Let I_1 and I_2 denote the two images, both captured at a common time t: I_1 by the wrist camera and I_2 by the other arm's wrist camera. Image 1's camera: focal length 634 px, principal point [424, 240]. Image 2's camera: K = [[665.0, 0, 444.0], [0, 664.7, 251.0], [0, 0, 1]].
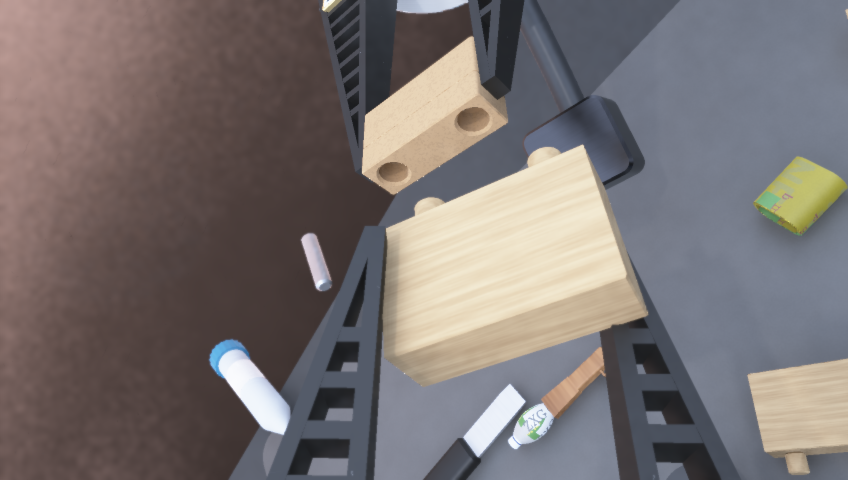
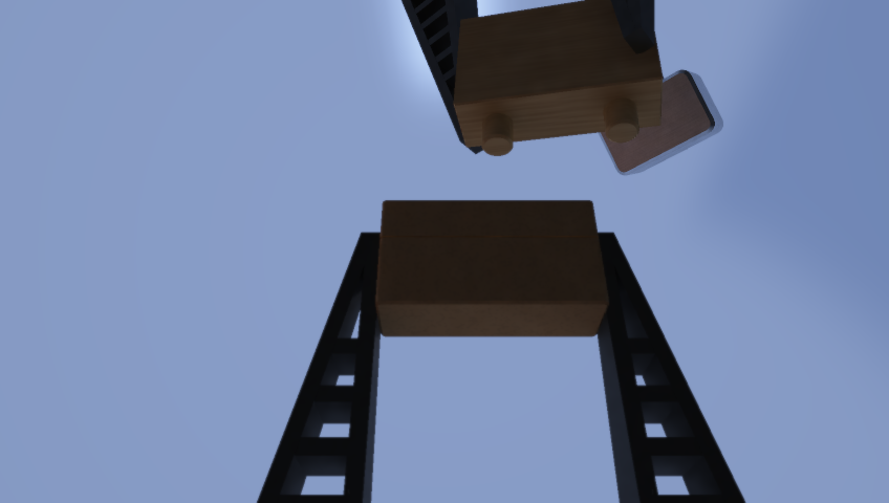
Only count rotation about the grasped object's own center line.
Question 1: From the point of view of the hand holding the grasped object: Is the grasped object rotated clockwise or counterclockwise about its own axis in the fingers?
Counterclockwise
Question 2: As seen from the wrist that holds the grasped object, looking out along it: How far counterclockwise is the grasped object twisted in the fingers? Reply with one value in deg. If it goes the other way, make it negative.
28
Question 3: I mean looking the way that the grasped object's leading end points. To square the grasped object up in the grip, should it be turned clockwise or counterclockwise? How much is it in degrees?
Clockwise, 28°
